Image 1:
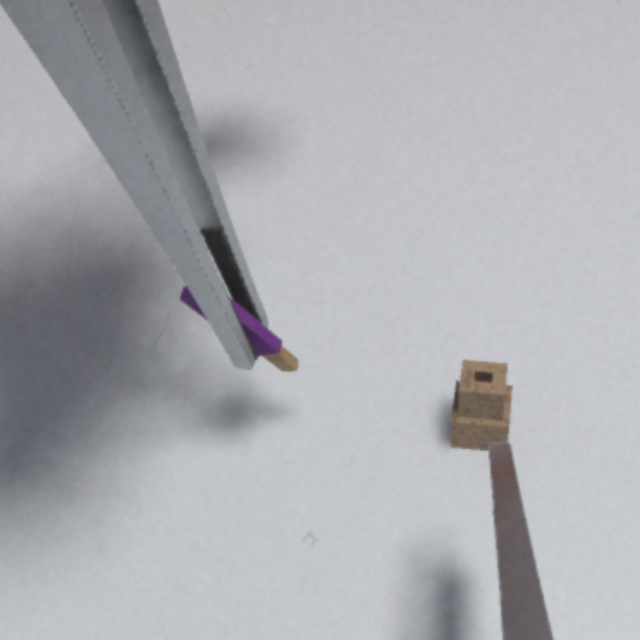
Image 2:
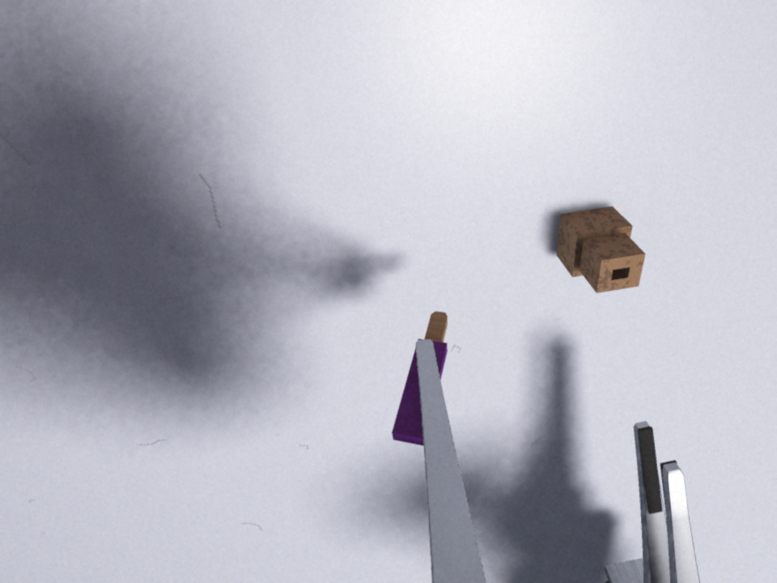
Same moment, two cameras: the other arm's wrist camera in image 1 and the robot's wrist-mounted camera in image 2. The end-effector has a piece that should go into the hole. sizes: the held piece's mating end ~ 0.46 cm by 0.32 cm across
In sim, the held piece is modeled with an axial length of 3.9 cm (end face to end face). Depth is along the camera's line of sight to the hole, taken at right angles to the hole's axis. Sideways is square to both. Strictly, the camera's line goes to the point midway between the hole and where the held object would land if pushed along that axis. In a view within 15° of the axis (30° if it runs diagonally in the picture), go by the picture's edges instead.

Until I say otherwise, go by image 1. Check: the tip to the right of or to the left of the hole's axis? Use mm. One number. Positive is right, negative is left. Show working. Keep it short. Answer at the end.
Tip at (293, 368), hole at (483, 376)
Gap along the axis ≈ 0.8 mm
Pushed straight in, it lands at (294, 370)
Its miss has a component of 187.1 px left
Scale that way ≈ 3.68 px/mm
Offset = 187.1 / 3.68 = 50.8 mm
Final answer: -50.8
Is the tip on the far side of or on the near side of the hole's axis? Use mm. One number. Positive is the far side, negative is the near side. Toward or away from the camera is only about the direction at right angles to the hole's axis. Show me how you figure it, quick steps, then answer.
Image 1: tip at (293, 368), hole at (483, 376)
Image 2: tip at (440, 314), hole at (620, 273)
Let g be the gap along the axis, d the offset away from image 1's camera, and s the offset to the right in image 1
s ≈ -50.9 mm
In image 1 it looks -0.3 mm out along the axis: 0.64 g + 0.75 d + 0.16 s = -0.3
In image 2 it looks -20.2 mm out along the axis: 0.7 g - 0.65 d + 0.29 s = -20.2
Solving: g = 1.1 mm, d = 9.5 mm
Final answer: 9.5
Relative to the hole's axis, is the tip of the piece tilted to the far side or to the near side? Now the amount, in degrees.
6 degrees to the far side
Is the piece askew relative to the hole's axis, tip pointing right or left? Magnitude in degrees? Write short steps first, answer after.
Tip at (293, 368)
10 mm back along its center line: (271, 350)
If it were straight, that would be at (287, 343)
The difference has a component of 16.8 px left
At about 3.88 px/mm, that's 16.8 / 3.88 = 4.3 mm
Its back end leans asin(4.3 / 10) = 25° that way, so its tip points right
Final answer: 25 degrees right
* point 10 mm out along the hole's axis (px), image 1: (484, 352)
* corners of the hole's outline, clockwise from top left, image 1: (475, 371), (493, 372), (492, 382), (473, 381)
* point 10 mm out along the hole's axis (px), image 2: (638, 294)
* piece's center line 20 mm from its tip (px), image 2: (425, 373)
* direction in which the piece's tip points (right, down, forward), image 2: [0.25, -0.73, 0.63]
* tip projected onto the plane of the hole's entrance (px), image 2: (440, 312)
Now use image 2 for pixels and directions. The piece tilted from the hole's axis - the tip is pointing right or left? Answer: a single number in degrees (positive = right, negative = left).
26
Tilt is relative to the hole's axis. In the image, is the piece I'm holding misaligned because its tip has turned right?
Yes
